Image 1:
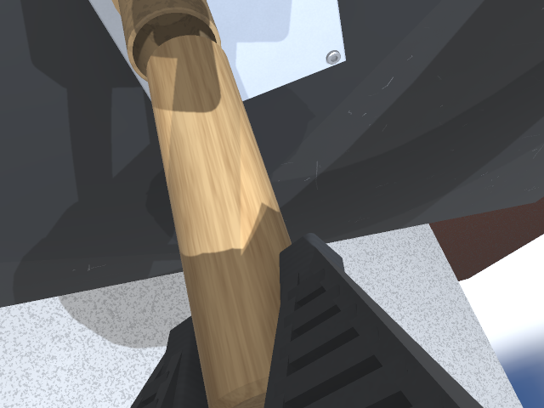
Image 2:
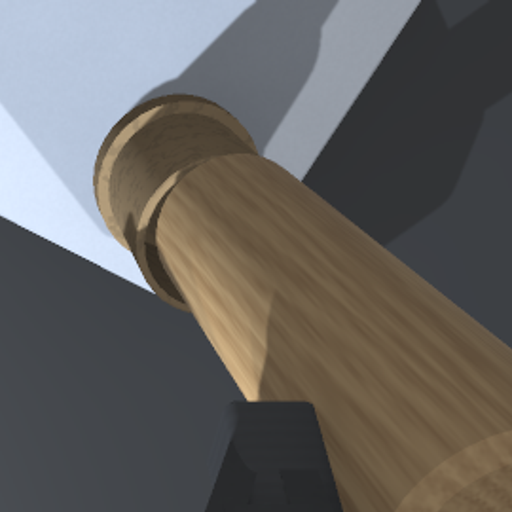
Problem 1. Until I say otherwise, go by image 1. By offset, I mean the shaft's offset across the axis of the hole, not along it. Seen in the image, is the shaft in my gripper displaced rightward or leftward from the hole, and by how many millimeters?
Rightward, 2 mm

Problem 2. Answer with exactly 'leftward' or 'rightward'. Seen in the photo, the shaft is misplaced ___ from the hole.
rightward

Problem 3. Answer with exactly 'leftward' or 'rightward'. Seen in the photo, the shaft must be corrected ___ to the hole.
leftward

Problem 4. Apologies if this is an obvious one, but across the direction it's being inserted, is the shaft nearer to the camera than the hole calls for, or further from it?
further
